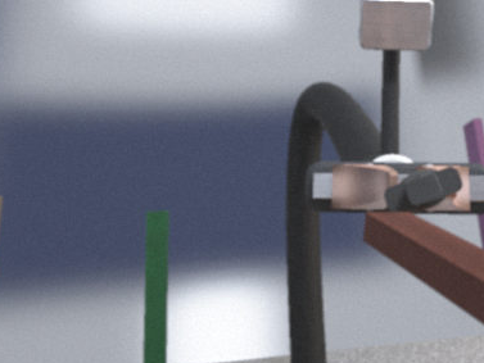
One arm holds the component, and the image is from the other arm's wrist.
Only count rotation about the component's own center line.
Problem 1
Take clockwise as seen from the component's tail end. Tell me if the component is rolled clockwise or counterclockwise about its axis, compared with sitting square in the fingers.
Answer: Clockwise
